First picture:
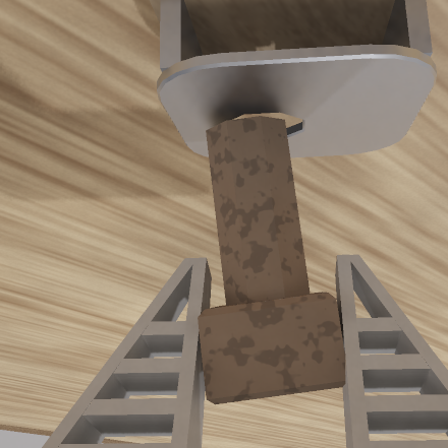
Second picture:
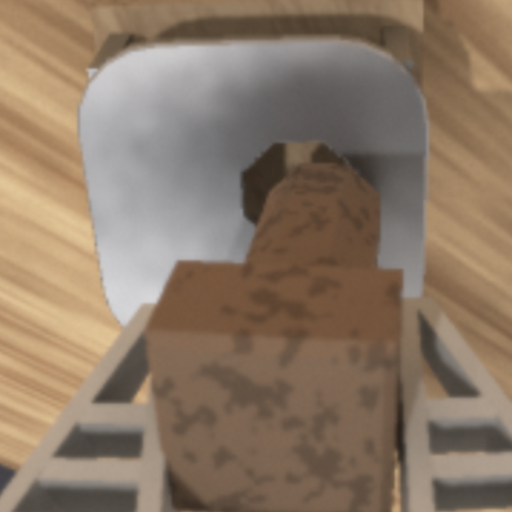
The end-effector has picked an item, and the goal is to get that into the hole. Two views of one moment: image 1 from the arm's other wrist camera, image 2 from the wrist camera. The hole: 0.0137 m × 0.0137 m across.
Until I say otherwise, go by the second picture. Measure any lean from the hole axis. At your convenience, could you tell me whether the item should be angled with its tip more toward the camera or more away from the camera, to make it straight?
Toward
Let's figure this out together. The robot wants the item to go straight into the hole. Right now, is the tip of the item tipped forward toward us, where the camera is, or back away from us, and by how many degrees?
Back away from us, 3 degrees.
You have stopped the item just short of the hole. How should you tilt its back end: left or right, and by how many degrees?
Right, 5°
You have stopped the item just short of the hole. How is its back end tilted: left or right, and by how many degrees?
Left, 5°
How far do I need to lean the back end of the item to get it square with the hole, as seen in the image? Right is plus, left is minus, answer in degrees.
5°
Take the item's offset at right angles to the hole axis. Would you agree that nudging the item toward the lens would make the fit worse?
No
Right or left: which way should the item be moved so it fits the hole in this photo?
left
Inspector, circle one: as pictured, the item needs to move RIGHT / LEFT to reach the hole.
Left
